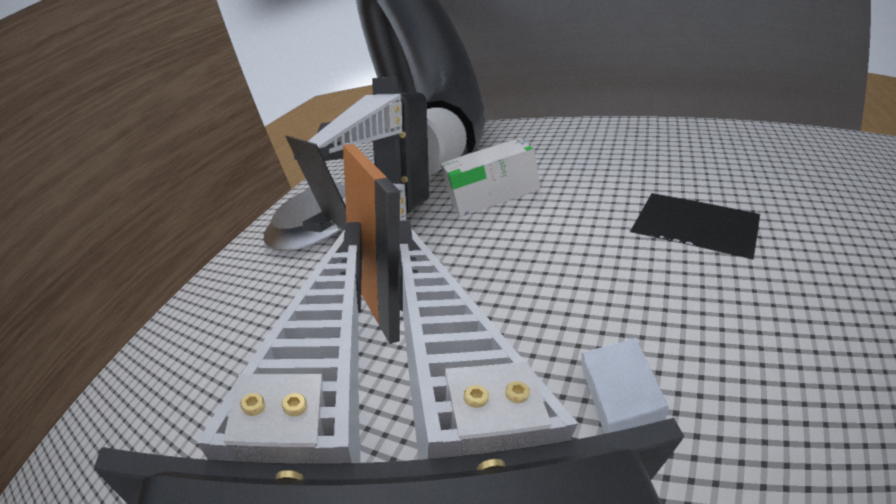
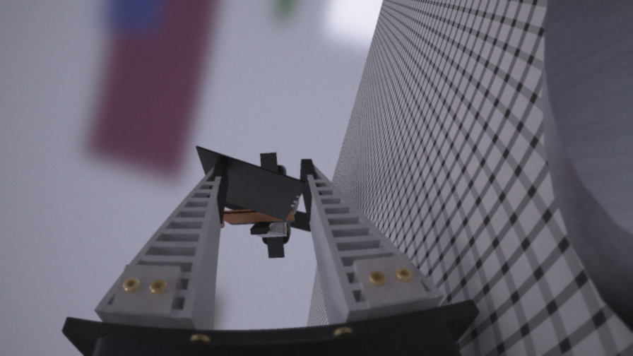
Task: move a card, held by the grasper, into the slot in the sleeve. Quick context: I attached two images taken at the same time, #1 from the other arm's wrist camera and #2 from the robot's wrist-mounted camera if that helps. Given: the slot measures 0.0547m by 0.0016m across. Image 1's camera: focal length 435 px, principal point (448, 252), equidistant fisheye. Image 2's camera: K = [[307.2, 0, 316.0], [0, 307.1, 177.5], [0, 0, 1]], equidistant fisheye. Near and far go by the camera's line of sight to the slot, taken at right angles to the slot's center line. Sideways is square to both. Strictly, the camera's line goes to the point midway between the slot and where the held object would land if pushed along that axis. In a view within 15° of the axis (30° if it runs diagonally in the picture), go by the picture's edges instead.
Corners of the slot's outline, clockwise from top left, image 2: (218, 212), (287, 208), (287, 210), (218, 214)
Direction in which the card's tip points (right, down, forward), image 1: [0.49, 0.29, -0.82]
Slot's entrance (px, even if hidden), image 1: (350, 213)
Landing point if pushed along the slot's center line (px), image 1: (350, 214)
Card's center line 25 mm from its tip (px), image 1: (329, 192)

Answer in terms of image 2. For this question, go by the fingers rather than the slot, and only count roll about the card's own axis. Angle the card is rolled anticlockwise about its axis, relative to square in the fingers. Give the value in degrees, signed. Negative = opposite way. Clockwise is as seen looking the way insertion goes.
-19

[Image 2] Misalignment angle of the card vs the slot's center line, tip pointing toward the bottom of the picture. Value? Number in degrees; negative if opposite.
2

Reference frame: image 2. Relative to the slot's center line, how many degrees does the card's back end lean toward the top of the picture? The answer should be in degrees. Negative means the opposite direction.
2

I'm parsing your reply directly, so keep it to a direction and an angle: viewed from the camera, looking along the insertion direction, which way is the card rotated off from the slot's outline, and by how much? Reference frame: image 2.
clockwise 19°
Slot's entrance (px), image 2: (251, 211)

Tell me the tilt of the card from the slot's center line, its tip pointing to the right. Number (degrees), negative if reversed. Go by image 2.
-13

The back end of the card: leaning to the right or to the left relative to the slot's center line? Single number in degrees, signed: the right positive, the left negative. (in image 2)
13
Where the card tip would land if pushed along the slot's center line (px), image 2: (252, 211)
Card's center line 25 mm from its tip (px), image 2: (249, 199)
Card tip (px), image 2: (249, 208)
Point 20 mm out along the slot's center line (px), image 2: (245, 206)
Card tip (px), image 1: (343, 202)
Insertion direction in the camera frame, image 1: [0.47, 0.50, -0.73]
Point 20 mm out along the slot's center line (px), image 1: (337, 193)
